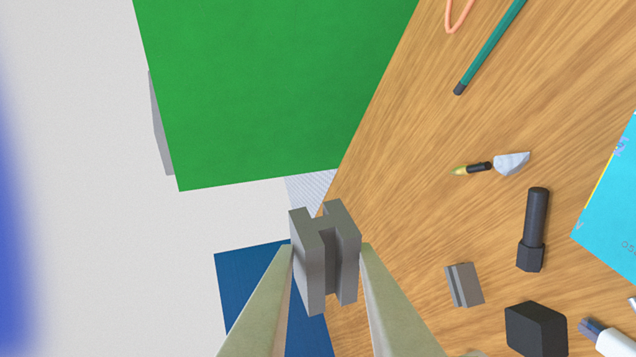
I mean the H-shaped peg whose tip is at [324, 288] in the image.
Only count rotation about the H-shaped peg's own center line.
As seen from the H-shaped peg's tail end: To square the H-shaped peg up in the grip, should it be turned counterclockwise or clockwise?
Clockwise
